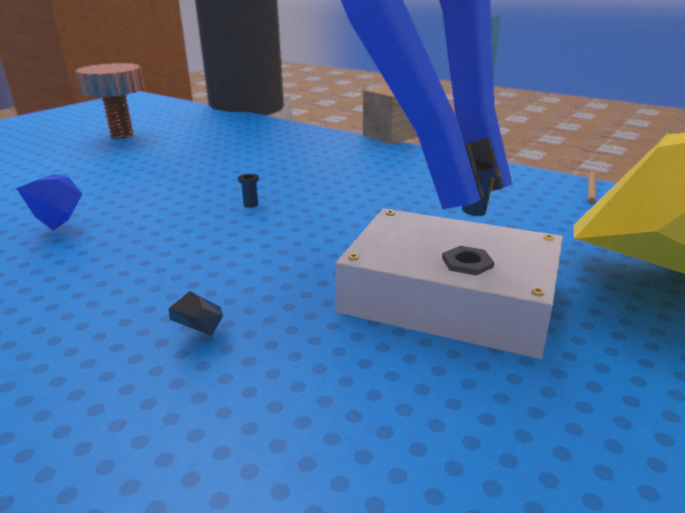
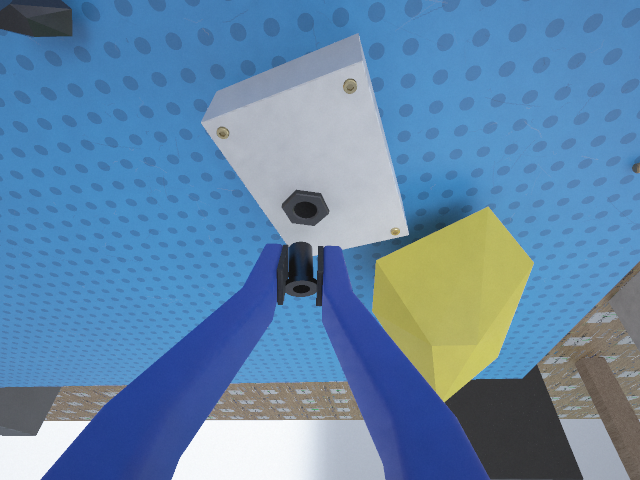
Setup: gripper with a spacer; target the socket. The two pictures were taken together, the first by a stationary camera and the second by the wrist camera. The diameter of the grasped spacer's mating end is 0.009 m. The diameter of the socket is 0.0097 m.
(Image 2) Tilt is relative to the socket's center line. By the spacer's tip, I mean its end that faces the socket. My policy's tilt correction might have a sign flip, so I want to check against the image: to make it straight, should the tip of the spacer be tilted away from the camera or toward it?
The tip should be tilted away from the camera.

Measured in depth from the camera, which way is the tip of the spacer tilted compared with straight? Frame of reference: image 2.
Toward the camera

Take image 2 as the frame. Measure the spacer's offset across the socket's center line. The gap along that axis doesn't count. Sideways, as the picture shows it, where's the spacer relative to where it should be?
Too far left

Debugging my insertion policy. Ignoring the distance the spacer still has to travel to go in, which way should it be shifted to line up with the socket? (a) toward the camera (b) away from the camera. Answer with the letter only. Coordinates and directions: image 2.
a

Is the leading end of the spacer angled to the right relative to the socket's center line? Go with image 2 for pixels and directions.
No

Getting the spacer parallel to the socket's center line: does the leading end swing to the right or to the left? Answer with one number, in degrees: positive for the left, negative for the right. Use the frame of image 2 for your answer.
-5
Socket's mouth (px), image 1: (468, 256)
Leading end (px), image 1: (473, 211)
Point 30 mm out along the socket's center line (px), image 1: (476, 184)
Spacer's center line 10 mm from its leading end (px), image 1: (479, 185)
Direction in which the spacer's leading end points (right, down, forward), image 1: [-0.10, 0.88, 0.47]
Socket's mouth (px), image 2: (305, 211)
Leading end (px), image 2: (300, 248)
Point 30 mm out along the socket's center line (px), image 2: (301, 269)
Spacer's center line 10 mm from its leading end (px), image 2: (301, 270)
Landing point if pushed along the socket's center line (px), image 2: (303, 212)
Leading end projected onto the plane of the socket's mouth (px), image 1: (468, 258)
